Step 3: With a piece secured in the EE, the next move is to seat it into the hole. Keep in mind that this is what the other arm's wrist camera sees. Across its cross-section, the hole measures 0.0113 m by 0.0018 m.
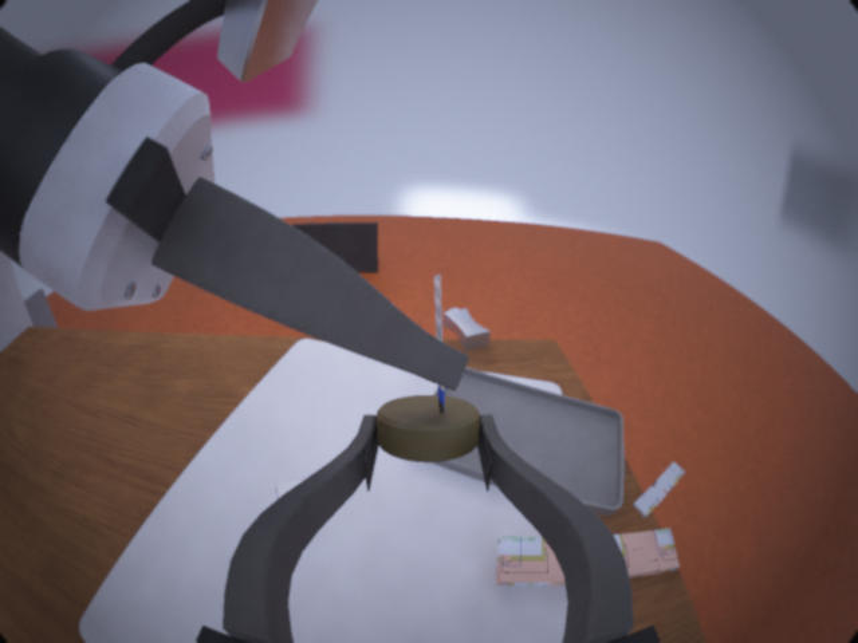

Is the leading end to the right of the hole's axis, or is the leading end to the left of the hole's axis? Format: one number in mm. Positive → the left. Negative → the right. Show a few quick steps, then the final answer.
Leading end at (441, 409), hole at (441, 409)
Gap along the axis ≈ 1.5 mm
Pushed straight in, it lands at (441, 412)
Its miss has a component of 0.2 px to the left
Scale that way ≈ 2.23 px/mm
Offset = 0.2 / 2.23 = 0.1 mm
Answer: +0.1

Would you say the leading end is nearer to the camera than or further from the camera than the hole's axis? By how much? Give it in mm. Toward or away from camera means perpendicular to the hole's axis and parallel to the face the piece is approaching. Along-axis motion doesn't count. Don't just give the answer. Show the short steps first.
Leading end at (441, 409), hole at (441, 409)
Gap along the axis ≈ 1.5 mm
Pushed straight in, it lands at (441, 412)
Its miss has a component of 3.7 px nearer to the camera
Scale that way ≈ 0.72 px/mm
Offset = 3.7 / 0.72 = 5.1 mm
Answer: 5.1 mm nearer

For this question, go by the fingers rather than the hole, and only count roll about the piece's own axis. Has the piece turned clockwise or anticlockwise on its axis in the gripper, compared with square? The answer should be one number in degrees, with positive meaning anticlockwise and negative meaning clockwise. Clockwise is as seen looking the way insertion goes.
-23

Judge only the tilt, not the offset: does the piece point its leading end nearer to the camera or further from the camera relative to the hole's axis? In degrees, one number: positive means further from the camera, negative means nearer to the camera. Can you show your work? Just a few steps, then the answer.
If it were straight, the piece would be seen about 71° from end-on
It's seen about 70° from end-on
Its back end leans 71 - 70 = 1° nearer to the camera, so its leading end points further from the camera
Answer: +1

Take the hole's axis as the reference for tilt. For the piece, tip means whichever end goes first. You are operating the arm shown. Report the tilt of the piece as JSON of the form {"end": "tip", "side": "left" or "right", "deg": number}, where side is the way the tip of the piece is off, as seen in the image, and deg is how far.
{"end": "tip", "side": "right", "deg": 2}

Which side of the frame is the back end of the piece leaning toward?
Left

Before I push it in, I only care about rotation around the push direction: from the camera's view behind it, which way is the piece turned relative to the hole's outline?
Counterclockwise

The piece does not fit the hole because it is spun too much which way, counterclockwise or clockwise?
counterclockwise

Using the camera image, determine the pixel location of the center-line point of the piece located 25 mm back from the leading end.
(439, 354)

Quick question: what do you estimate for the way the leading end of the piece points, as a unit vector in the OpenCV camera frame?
[0.04, 1.00, 0.07]

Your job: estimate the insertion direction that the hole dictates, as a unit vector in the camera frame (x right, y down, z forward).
[0.00, 1.00, 0.06]

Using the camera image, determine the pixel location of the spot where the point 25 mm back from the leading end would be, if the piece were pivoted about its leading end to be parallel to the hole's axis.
(441, 354)
